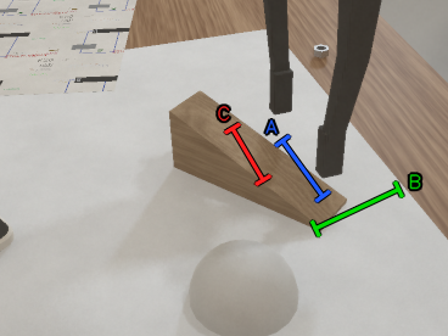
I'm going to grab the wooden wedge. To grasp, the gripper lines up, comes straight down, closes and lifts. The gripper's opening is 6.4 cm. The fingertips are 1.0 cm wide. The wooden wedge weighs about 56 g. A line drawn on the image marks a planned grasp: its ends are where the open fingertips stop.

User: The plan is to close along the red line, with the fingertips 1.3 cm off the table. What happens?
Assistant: A finger hits the wooden wedge on the way in.
